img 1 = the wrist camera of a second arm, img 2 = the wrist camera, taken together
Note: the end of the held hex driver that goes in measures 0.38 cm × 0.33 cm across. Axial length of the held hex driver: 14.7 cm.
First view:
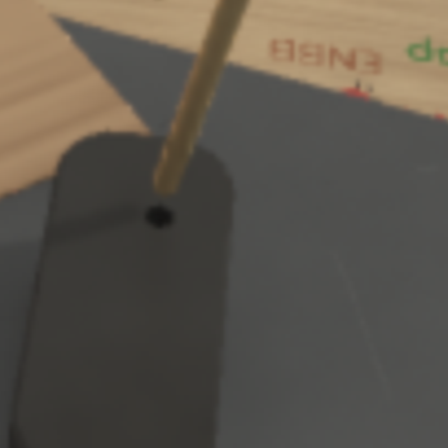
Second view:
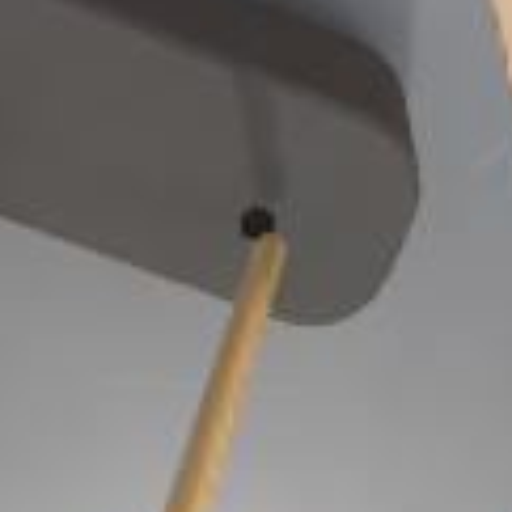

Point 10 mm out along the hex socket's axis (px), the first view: (166, 171)
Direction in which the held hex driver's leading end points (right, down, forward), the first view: [-0.10, 0.63, 0.77]
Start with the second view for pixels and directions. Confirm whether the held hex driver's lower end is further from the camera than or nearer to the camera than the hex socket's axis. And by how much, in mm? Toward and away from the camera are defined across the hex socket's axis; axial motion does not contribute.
0.7 mm further
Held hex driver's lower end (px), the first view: (164, 186)
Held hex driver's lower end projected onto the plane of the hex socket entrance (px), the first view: (160, 208)
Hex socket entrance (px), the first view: (159, 216)
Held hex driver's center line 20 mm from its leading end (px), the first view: (193, 108)
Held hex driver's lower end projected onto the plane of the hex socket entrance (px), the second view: (270, 229)
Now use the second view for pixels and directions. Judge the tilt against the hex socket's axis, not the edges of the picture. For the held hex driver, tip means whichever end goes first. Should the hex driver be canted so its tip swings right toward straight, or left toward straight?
Left
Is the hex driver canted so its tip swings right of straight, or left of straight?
Right
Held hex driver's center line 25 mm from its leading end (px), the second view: (235, 354)
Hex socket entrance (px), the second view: (257, 223)
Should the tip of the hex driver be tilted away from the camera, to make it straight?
Yes
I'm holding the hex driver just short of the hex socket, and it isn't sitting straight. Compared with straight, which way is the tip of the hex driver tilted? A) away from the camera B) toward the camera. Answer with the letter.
B
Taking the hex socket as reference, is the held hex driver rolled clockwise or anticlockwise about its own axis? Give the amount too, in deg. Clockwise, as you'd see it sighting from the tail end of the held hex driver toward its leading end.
Hard to tell from this view: probably between 3 deg anticlockwise and 35 deg anticlockwise. I'd look again from closer, or from another side.
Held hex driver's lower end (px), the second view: (271, 246)
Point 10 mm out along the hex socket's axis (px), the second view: (258, 259)
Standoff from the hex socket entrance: 4.8 mm
